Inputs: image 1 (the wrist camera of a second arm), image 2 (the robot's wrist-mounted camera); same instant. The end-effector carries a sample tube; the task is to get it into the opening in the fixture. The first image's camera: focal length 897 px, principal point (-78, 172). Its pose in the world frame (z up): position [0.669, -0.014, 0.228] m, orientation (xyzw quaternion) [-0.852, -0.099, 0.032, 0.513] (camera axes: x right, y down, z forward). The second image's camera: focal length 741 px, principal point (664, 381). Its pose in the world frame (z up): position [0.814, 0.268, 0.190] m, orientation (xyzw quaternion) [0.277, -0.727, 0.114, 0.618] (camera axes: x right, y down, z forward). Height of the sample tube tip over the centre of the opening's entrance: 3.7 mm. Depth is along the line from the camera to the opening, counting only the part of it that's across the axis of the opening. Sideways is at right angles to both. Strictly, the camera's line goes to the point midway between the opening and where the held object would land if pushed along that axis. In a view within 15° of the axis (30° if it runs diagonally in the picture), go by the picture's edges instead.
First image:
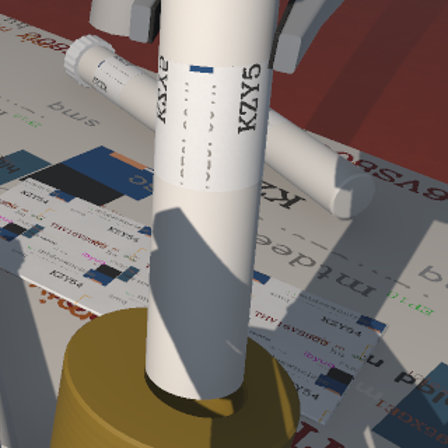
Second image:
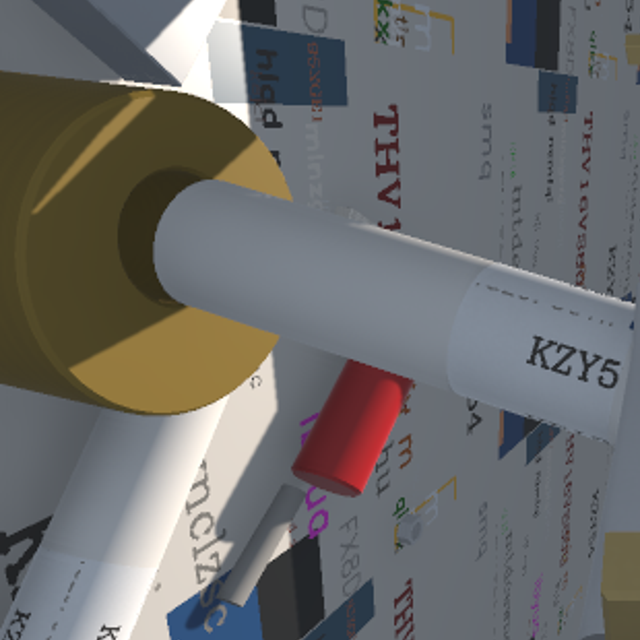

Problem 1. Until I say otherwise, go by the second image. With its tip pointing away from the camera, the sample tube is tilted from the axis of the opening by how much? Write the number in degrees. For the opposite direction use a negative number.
-4
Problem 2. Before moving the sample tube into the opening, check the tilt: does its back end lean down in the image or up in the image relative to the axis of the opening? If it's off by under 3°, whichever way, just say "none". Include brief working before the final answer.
Tip at (205, 242)
50 mm back along its center line: (427, 312)
If it were straight, that would be at (424, 279)
The difference has a component of 32.6 px down in the image
At about 5.23 px/mm, that's 32.6 / 5.23 = 6.2 mm
Its back end leans asin(6.2 / 50) = 7° that way, so its tip points up in the image
Answer: Down
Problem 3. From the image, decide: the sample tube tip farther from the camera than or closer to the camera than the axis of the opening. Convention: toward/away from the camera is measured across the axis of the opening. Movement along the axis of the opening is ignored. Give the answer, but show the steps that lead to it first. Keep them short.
The second image: tip at (205, 242), opening at (183, 239)
The first image: tip at (193, 373), opening at (195, 382)
Let g be the gap along the axis, d the offset away from the second image's camera, and s the offset downward in the second image
s ≈ 0.0 mm
In the second image it looks 3.6 mm out along the axis: 0.7 g + 0.72 d = 3.6
In the first image it looks 2.3 mm out along the axis: 0.79 g - 0.46 d + 0.41 s = 2.3
Solving: g = 3.7 mm, d = 1.4 mm
Answer: Farther
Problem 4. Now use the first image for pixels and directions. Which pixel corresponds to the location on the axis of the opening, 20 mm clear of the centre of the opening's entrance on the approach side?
(209, 325)
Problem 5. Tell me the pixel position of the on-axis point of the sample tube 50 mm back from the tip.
(204, 211)
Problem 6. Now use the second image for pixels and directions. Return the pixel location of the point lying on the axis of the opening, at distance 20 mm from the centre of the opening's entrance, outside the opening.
(267, 253)
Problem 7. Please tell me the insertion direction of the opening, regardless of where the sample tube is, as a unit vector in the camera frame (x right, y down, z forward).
[-0.96, -0.18, 0.21]
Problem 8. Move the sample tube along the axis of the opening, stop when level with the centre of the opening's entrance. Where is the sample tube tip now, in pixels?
(189, 240)
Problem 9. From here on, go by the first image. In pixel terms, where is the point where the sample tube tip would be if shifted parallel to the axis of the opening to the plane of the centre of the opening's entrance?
(191, 383)
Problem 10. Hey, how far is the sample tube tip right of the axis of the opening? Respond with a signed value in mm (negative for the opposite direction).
-1.0
